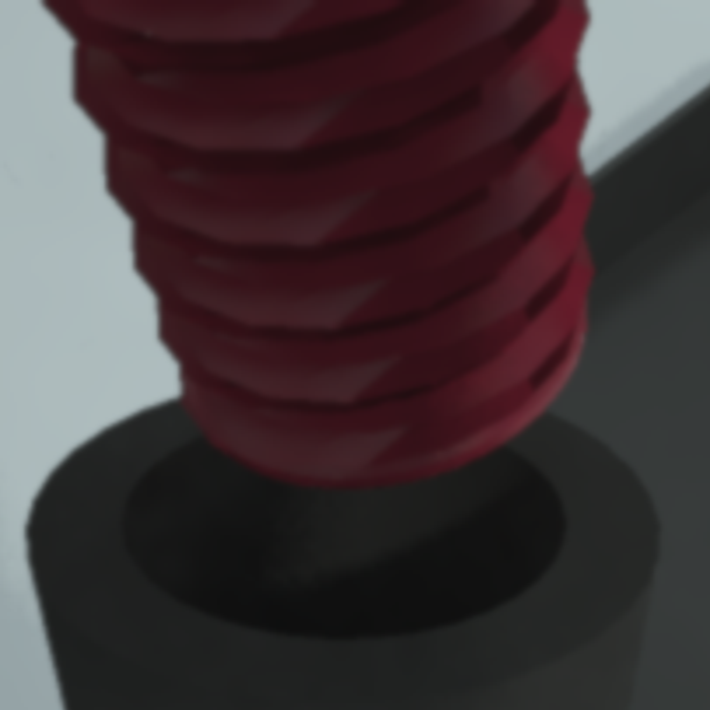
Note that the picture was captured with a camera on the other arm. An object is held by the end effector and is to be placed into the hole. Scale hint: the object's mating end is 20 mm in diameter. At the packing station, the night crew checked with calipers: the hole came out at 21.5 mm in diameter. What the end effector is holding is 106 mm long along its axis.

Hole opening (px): (345, 511)
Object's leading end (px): (383, 350)
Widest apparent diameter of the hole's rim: 444 px
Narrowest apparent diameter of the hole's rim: 229 px
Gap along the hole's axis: 0.0053 m
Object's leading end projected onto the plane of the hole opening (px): (383, 460)
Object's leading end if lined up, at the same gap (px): (342, 398)
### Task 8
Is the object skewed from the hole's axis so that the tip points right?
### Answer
Yes
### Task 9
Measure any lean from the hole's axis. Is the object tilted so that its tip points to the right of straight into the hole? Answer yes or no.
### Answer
yes
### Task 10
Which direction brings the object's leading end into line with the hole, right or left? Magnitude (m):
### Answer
Left, 0.0019 m
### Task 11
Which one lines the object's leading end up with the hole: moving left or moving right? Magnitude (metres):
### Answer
Left, 0.0019 m
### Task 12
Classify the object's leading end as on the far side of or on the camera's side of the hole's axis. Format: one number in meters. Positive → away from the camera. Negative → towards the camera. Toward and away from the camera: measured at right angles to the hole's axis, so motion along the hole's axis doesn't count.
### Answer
0.0051
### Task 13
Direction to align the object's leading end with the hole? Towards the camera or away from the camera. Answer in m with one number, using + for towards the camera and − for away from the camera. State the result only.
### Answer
0.0051
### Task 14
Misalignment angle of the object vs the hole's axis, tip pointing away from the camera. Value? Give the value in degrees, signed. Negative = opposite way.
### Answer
14
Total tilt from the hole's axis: 17°
